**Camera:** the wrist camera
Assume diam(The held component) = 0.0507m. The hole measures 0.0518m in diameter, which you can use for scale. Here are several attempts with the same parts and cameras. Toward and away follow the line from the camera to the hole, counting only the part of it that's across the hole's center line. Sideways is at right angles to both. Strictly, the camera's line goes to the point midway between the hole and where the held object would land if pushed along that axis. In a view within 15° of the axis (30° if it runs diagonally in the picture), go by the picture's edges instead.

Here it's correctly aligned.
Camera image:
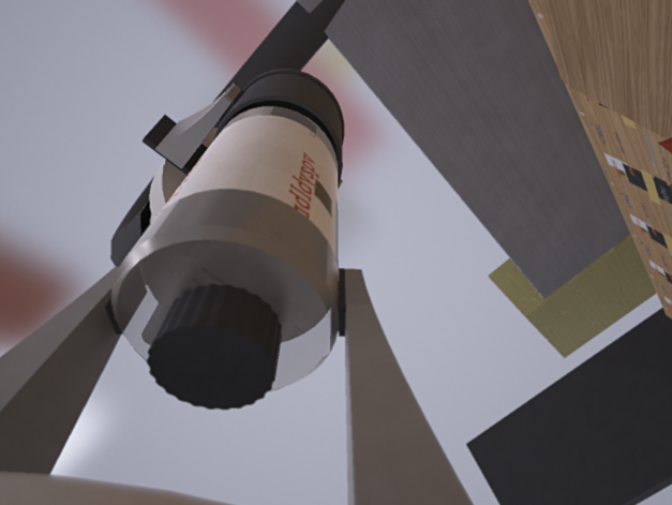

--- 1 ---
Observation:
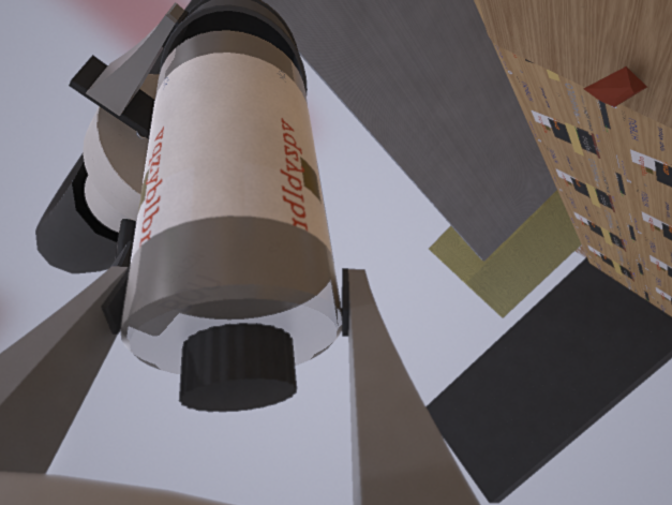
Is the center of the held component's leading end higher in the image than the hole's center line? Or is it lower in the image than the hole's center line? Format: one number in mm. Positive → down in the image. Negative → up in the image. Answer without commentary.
0
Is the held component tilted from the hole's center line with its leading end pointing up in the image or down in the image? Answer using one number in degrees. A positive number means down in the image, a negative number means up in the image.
-21
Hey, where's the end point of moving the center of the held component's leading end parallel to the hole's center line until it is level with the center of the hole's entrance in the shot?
(236, 89)
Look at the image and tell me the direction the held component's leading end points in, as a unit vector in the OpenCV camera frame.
[-0.14, -0.83, 0.54]
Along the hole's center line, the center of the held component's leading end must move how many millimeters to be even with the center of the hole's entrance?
Unclear when looking along the axis: about 1 to 20 mm. A side view would help.

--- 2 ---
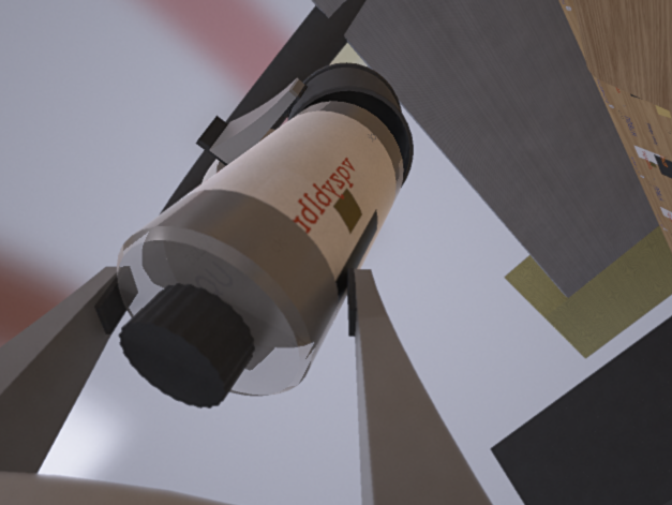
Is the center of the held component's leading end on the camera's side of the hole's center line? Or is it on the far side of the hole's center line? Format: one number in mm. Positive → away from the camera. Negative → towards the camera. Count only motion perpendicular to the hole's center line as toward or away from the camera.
1
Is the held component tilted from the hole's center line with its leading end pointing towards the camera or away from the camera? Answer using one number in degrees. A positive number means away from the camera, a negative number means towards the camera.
-2
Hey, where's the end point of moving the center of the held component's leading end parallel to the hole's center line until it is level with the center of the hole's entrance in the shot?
(341, 158)
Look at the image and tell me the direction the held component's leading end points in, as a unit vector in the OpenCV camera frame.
[0.35, -0.56, 0.75]
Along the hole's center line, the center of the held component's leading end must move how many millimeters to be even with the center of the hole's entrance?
8 mm

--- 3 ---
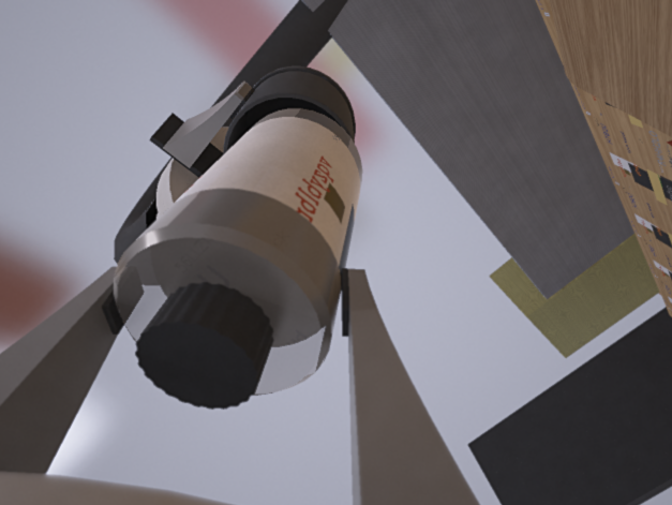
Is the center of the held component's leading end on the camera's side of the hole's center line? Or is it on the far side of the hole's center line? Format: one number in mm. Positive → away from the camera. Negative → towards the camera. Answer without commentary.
1
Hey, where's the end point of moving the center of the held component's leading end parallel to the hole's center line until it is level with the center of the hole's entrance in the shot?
(302, 167)
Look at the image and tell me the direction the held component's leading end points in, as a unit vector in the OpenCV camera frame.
[0.14, -0.55, 0.82]
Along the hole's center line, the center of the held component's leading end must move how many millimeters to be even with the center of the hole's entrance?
3 mm

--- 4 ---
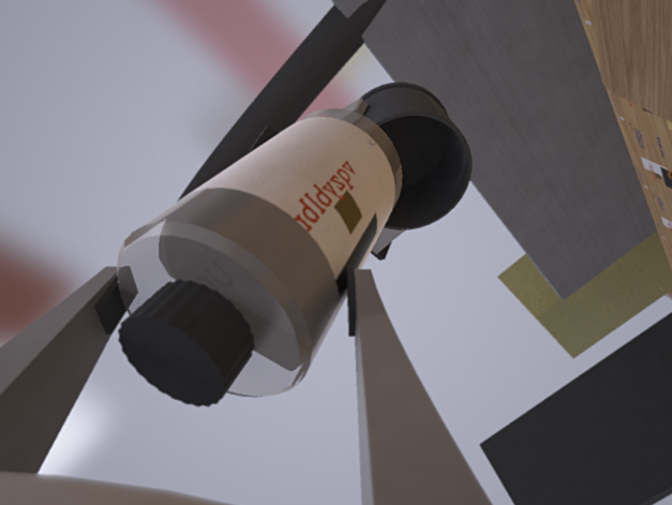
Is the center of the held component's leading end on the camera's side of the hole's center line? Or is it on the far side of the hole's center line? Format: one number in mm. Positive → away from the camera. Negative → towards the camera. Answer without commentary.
-14
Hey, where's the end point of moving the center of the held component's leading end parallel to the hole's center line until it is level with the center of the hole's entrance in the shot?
(340, 160)
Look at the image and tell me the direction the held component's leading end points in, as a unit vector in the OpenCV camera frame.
[0.35, -0.53, 0.77]
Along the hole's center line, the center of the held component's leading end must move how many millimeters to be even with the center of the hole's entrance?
12 mm
